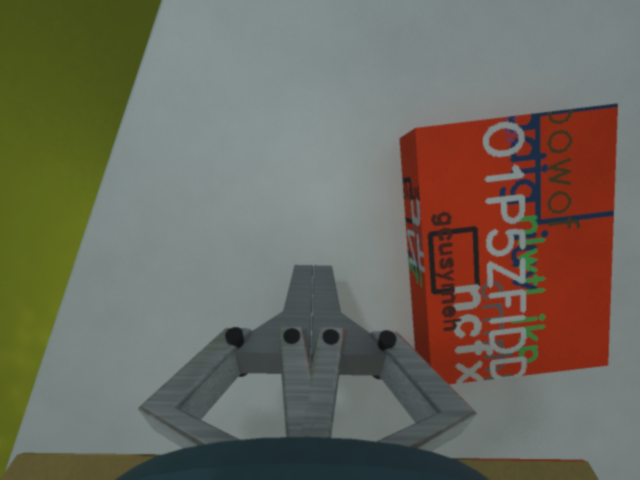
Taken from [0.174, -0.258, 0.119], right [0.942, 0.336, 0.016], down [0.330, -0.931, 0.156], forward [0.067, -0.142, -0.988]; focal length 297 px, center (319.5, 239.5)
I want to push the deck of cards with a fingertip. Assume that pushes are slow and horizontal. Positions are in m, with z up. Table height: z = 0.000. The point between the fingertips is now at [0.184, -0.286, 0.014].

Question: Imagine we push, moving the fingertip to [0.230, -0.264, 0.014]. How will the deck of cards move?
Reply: It slides along with almost no turn.

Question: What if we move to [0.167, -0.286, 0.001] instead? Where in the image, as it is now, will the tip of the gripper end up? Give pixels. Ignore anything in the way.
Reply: [273, 253]

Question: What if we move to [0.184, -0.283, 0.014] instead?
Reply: [315, 267]

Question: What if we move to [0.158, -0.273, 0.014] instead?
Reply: [256, 218]

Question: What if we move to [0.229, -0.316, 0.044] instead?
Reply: [427, 449]
